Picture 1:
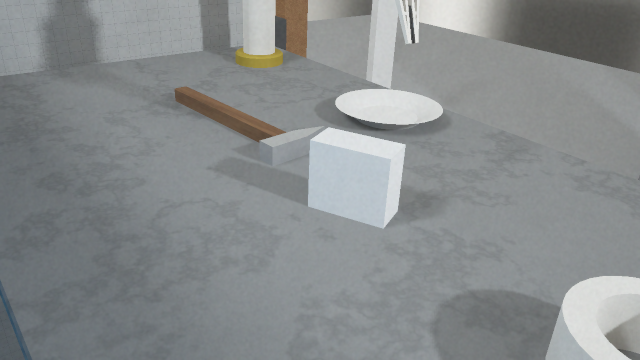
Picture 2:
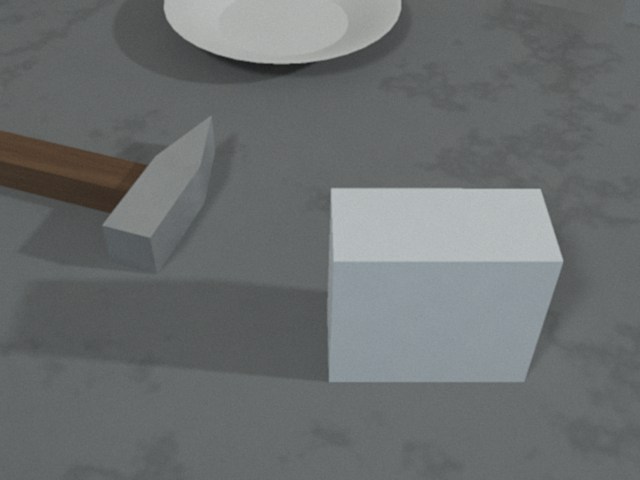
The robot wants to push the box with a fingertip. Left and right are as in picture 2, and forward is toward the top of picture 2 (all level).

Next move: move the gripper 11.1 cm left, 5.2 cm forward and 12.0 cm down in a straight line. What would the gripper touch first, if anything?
Nothing
